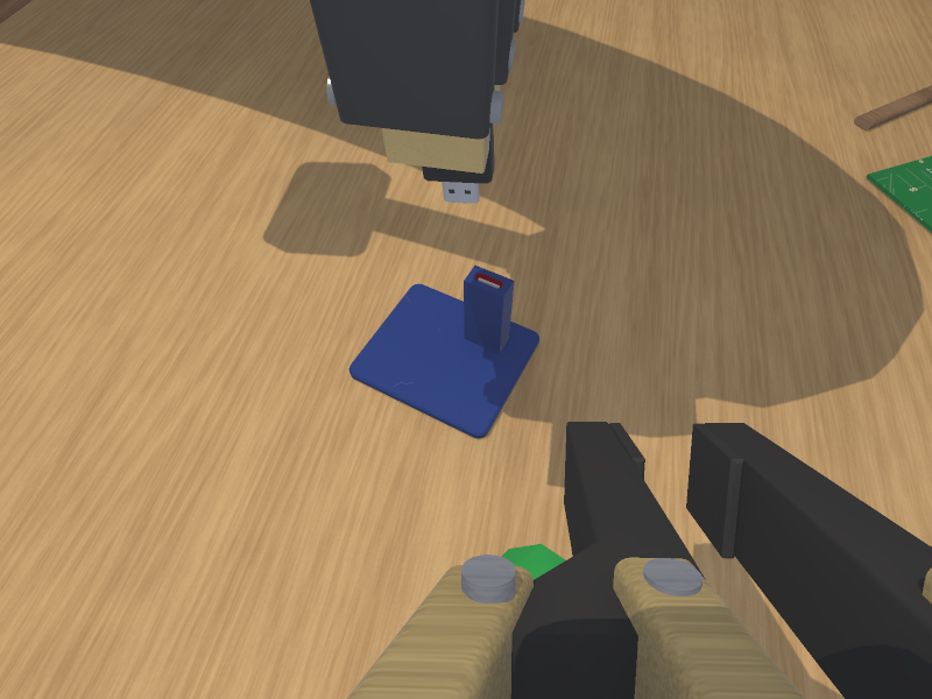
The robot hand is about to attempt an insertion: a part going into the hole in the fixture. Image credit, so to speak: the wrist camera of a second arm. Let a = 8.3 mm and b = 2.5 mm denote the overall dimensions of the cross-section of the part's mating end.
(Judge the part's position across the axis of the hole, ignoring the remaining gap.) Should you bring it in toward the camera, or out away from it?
Out away from it
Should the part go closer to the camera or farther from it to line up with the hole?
Farther
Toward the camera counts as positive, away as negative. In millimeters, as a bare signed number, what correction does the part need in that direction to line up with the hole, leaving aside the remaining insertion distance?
-4.5
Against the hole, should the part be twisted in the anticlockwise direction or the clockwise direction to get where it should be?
clockwise
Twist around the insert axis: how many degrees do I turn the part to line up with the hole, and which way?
19°, clockwise
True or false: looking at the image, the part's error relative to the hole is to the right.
False
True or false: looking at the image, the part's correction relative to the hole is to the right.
True
